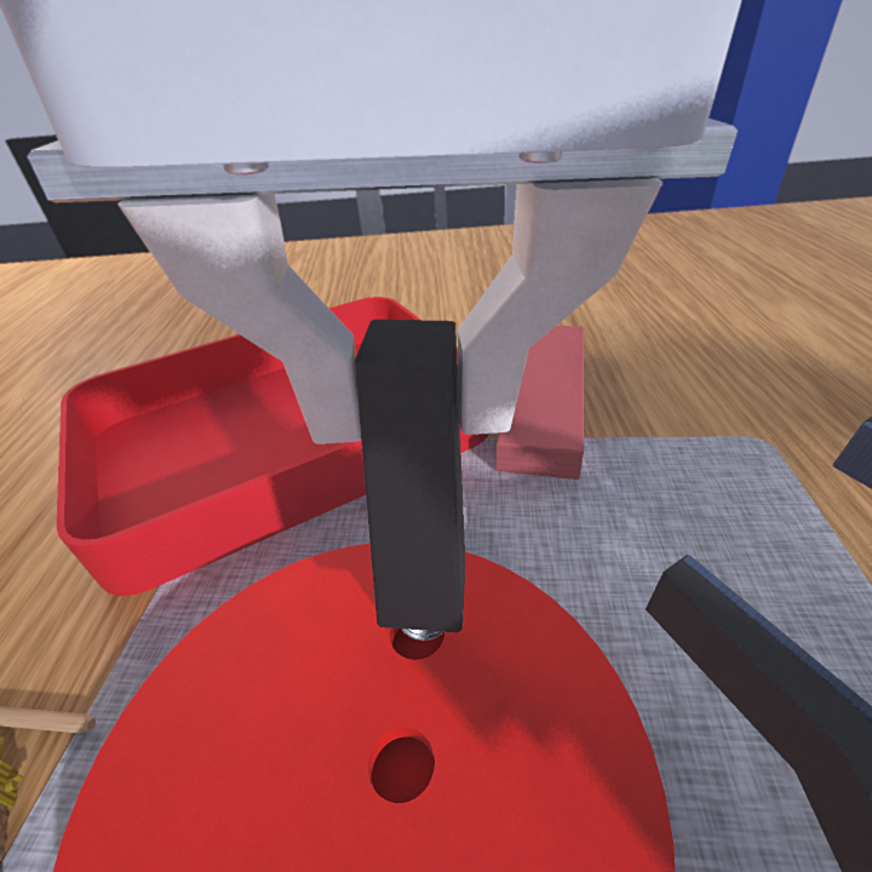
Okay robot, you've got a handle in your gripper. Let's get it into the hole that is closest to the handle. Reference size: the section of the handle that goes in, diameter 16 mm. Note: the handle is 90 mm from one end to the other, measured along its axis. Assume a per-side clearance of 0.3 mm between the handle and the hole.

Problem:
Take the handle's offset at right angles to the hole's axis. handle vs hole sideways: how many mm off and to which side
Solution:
3.0 mm, right
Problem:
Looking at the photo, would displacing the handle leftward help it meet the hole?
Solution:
Yes
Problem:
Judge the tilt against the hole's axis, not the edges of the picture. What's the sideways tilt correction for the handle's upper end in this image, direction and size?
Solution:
Left, 3°
